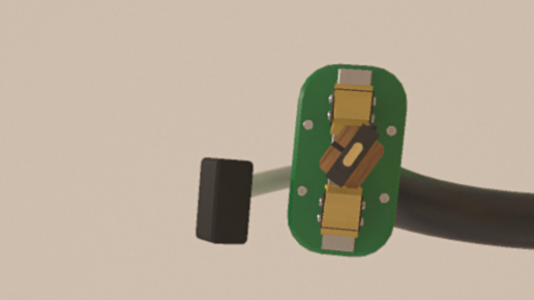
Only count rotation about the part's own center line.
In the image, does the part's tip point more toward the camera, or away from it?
Toward
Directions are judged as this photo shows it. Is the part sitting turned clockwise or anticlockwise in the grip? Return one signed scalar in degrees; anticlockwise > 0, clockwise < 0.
-30
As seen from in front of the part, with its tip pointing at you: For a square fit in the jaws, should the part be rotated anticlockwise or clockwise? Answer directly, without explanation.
Anticlockwise
